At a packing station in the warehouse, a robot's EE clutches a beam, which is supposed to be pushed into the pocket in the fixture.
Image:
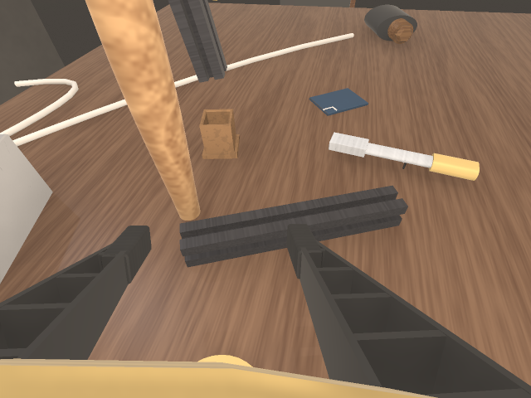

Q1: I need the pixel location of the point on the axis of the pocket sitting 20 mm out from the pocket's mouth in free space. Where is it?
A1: (211, 86)

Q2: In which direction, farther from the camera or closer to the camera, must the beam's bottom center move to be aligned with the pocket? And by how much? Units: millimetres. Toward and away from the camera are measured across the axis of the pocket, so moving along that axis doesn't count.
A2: Closer, 9.5 mm

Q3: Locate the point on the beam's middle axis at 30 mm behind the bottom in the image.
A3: (194, 19)

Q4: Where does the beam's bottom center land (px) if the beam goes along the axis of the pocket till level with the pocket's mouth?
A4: (219, 109)

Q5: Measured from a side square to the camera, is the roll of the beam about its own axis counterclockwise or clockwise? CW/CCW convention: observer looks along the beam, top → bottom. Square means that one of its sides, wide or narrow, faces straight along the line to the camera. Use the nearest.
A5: Clockwise

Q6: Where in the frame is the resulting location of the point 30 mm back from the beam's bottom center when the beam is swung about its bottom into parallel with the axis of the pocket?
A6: (204, 17)

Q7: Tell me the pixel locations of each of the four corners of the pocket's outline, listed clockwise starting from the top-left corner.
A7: (206, 111), (229, 110), (227, 123), (202, 124)

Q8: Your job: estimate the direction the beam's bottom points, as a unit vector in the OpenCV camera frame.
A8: [0.20, 0.67, 0.71]

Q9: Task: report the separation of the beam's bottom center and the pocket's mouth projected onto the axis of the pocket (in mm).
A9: 22.6 mm

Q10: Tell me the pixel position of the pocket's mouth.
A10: (216, 117)

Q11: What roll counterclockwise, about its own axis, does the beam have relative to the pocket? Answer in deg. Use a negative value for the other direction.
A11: -3

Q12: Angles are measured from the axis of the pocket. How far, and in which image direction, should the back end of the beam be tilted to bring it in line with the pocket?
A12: 10° to the right

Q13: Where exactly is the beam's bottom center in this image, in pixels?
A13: (213, 74)
